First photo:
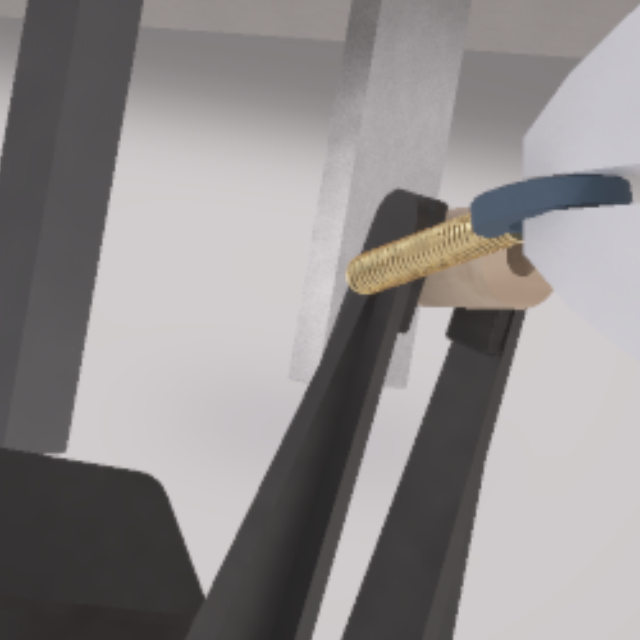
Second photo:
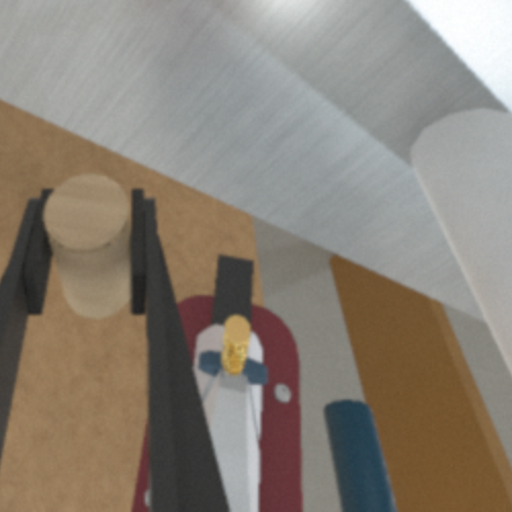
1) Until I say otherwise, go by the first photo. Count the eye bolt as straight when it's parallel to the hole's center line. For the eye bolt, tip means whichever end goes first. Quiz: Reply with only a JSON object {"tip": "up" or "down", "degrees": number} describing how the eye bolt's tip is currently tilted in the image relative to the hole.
{"tip": "down", "degrees": 11}

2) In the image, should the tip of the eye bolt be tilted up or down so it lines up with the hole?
up

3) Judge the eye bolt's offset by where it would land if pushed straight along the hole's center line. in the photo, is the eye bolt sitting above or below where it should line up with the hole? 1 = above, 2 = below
2

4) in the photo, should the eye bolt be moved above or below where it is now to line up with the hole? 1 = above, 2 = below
1

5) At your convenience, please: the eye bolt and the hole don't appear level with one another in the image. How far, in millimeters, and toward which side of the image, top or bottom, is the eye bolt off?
Toward the bottom, 2.2 mm

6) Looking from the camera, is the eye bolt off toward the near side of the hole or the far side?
Near side

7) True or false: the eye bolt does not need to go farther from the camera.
False

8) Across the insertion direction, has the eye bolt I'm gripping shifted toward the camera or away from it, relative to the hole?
It has shifted toward the camera.
